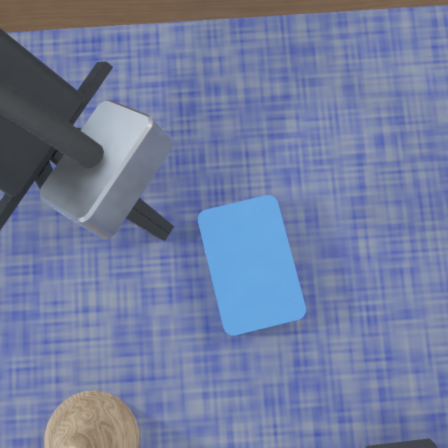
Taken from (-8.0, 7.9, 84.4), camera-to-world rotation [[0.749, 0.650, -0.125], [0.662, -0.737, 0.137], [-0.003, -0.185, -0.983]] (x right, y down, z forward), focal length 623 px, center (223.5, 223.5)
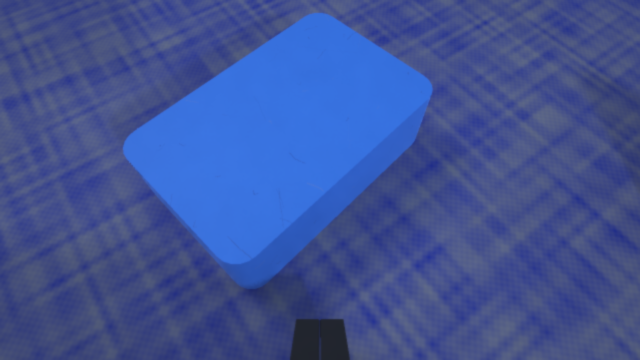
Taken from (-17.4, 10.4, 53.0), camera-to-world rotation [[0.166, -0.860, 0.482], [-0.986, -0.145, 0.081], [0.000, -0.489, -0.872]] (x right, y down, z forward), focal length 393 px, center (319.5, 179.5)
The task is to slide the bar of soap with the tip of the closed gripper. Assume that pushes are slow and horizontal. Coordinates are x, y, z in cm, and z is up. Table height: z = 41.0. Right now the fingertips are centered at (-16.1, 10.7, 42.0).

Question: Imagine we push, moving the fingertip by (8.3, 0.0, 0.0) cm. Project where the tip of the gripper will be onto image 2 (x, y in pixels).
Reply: (358, 98)

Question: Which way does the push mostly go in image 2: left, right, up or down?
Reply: up

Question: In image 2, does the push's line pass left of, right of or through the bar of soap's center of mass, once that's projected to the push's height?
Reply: Right of it

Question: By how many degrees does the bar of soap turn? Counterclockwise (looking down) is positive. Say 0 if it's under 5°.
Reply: 24

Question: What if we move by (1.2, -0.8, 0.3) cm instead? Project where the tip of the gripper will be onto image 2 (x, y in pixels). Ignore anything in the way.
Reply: (355, 295)
